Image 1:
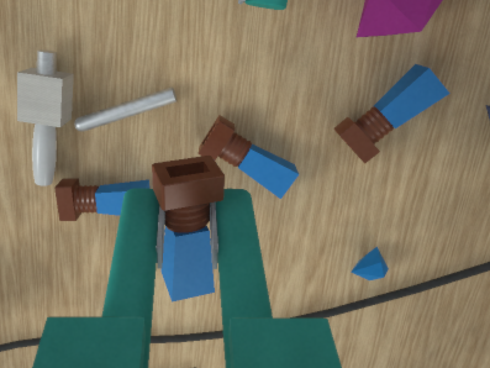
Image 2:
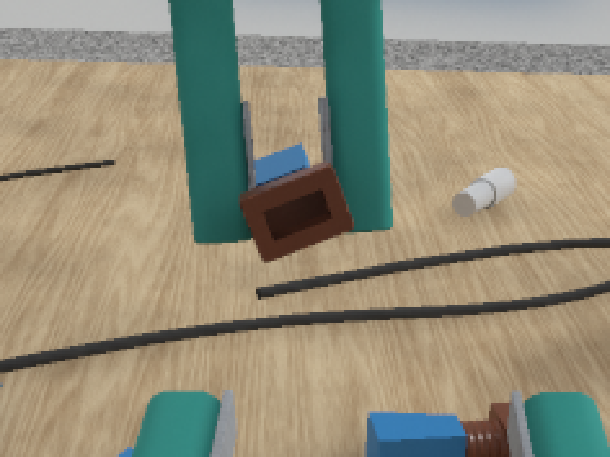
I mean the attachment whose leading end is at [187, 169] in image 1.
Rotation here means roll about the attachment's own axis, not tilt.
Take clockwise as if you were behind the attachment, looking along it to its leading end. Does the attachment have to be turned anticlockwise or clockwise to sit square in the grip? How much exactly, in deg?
Anticlockwise, 17 degrees
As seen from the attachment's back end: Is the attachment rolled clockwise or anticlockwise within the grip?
Clockwise
